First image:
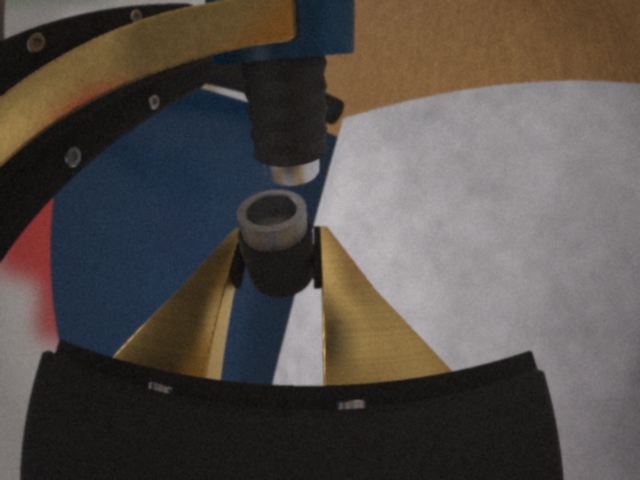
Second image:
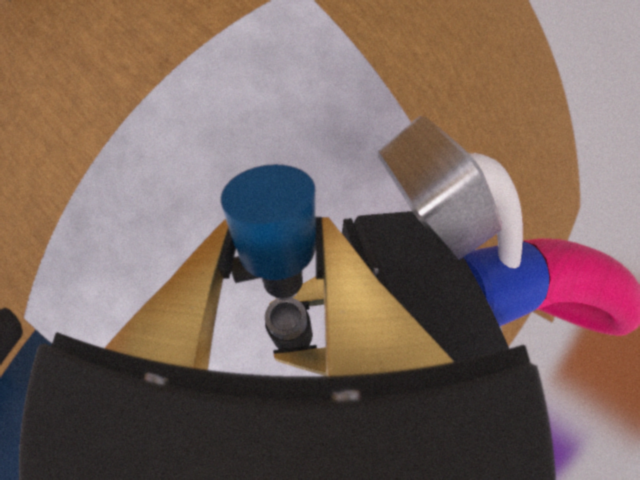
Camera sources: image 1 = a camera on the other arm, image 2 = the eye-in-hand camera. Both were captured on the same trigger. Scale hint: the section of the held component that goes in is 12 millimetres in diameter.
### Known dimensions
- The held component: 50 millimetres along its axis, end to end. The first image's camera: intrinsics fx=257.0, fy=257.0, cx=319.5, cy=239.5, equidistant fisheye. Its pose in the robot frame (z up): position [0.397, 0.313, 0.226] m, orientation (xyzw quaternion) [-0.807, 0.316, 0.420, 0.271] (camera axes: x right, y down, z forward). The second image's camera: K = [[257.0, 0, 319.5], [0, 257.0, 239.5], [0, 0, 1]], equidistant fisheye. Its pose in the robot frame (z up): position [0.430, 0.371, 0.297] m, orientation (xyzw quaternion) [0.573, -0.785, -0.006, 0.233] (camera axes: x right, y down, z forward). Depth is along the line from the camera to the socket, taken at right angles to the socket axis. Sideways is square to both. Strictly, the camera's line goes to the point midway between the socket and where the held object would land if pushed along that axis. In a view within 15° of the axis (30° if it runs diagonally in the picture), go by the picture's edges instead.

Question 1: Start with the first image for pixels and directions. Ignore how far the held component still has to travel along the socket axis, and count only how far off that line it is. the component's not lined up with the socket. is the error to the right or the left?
to the right
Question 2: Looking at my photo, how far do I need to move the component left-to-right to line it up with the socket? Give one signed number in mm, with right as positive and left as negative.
-6.2 mm
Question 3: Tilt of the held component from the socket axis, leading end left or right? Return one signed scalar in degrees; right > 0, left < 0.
+1
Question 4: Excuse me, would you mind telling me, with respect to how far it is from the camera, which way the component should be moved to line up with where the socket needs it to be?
Farther from the camera
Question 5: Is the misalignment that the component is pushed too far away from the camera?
No
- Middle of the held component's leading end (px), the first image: (292, 171)
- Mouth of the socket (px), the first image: (270, 208)
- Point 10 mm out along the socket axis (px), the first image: (265, 174)
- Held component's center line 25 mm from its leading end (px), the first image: (283, 58)
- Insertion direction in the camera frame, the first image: [0.01, 0.73, 0.68]
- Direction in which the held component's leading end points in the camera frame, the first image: [0.02, 0.70, 0.72]
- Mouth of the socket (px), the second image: (285, 315)
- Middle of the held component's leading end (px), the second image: (284, 288)
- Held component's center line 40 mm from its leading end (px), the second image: (271, 216)
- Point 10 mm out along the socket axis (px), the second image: (281, 305)
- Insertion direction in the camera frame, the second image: [0.03, 0.66, 0.75]
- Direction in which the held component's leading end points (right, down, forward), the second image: [-0.01, 0.66, 0.75]
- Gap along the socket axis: 11.6 mm
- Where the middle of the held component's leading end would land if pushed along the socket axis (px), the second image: (288, 301)
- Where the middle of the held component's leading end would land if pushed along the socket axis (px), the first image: (295, 212)
